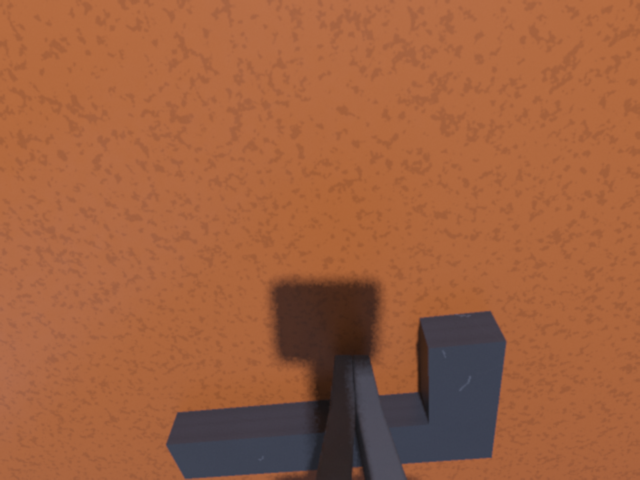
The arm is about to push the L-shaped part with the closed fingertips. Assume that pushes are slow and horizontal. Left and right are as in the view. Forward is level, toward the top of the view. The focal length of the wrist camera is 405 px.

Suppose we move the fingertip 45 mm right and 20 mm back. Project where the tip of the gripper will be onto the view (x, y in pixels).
(470, 404)

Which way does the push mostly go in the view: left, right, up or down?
right

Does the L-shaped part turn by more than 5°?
Yes.
